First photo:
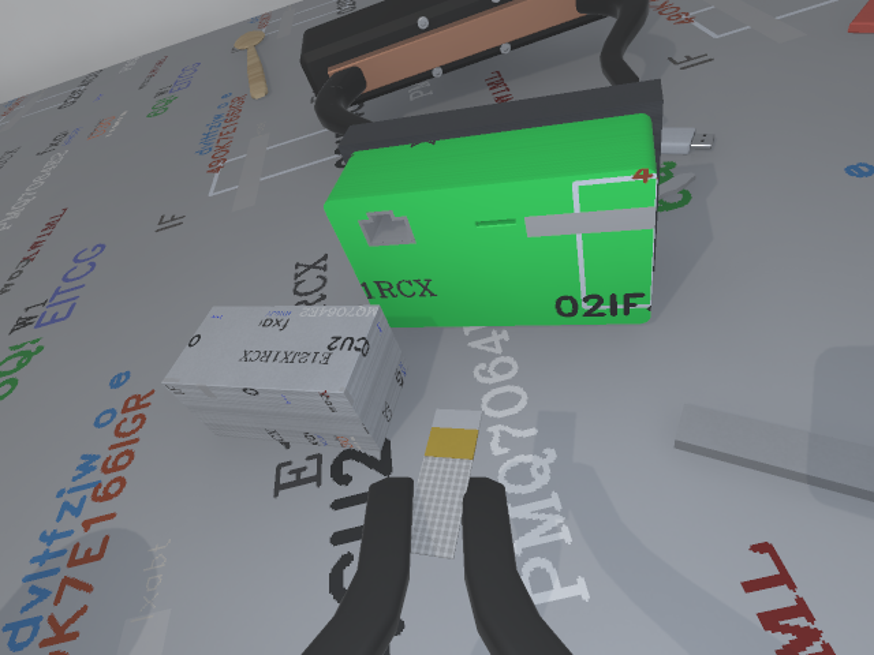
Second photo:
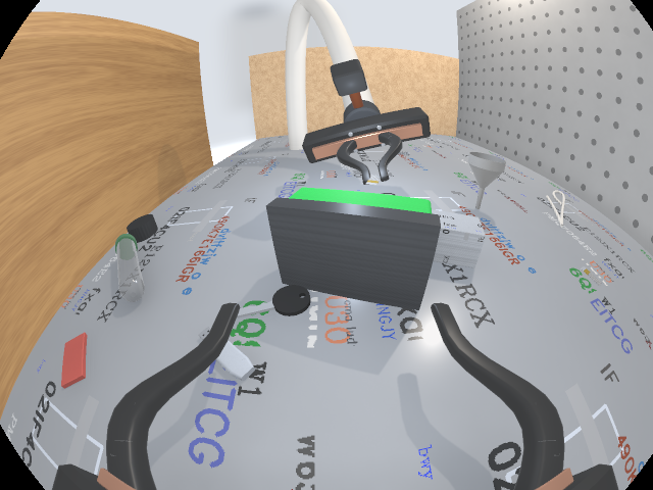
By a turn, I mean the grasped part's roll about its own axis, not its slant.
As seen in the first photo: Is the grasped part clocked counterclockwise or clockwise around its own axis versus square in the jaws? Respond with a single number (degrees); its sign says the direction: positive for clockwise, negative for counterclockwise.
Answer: -16
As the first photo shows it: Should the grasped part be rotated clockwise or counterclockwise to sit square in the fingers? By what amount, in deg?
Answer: clockwise, 16°
